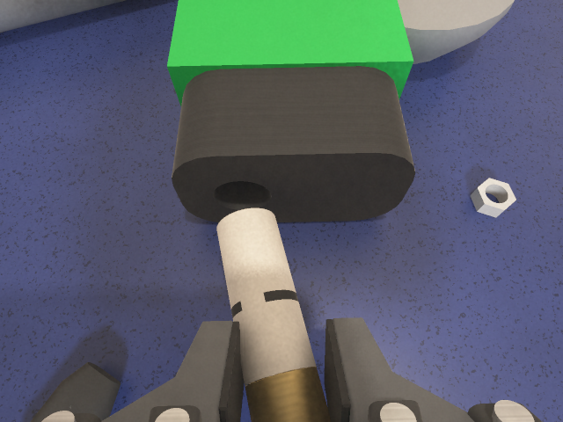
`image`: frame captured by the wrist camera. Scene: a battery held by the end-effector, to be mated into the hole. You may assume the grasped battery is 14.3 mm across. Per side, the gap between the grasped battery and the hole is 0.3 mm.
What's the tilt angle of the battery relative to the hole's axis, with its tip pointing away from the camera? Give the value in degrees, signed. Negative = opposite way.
+4
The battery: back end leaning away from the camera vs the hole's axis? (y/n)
no
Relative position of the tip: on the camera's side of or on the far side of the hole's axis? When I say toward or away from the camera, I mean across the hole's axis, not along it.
camera's side
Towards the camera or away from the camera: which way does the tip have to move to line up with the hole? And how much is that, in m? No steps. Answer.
away, 0.0024 m
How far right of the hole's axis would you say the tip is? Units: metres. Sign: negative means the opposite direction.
+0.0012
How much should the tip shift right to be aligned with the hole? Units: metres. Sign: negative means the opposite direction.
-0.0012
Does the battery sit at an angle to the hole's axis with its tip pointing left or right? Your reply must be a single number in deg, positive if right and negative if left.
-12
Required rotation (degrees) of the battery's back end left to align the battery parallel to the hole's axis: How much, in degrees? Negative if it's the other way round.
+12
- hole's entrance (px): [242, 196]
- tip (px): [246, 223]
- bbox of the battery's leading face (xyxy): [216, 206, 274, 237]
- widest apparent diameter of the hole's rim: 58 px
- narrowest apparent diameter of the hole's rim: 29 px
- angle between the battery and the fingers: 39°
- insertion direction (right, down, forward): [-0.02, -0.88, 0.47]
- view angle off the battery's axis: 61°
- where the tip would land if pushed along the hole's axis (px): [247, 192]
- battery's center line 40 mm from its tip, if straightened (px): [241, 412]
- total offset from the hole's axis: 0.0027 m
